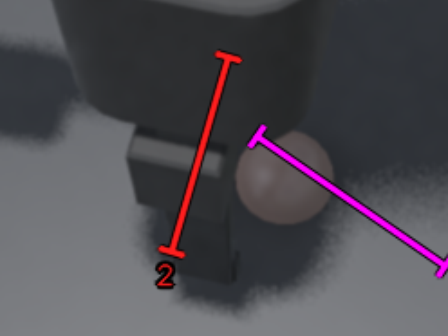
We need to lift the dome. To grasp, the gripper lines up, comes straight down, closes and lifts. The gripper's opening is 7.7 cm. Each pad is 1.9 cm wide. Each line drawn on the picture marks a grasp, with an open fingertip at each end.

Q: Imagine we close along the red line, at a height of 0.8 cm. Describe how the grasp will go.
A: The fingers miss it, and close on air.
